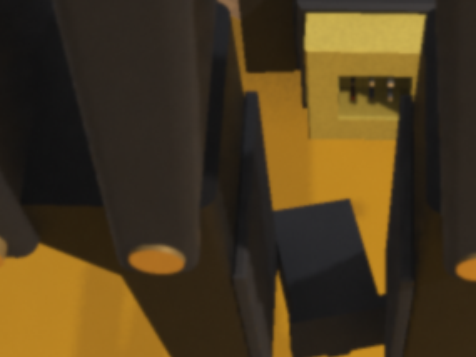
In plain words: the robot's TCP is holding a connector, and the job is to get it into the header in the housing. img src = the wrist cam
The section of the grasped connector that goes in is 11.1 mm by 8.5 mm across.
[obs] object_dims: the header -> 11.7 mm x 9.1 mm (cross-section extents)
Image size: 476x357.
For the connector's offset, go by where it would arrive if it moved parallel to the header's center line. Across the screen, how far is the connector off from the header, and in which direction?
9.1 mm to the left

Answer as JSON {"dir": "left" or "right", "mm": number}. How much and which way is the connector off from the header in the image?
{"dir": "left", "mm": 9.1}

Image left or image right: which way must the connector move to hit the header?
Image right

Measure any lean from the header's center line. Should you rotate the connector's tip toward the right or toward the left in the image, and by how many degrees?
Toward the right, 14°

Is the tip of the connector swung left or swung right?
It's swung left.

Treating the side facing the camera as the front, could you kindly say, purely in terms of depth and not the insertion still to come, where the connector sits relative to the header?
In front of it

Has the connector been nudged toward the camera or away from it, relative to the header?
Toward it

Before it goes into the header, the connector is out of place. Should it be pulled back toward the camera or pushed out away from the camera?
Pushed out
